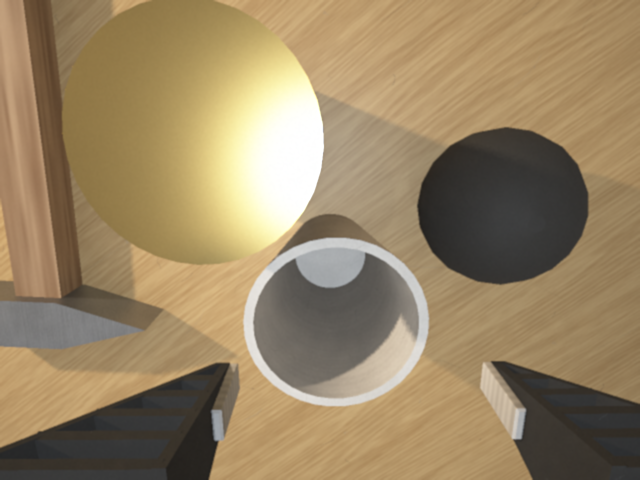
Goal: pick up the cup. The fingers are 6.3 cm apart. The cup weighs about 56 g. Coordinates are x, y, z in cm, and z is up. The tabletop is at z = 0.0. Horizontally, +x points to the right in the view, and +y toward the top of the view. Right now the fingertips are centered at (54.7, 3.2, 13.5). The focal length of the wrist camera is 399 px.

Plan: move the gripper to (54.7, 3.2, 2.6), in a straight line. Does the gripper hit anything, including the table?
Yes.

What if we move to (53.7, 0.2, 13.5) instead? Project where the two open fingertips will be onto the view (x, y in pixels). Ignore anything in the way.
(207, 468) and (431, 467)
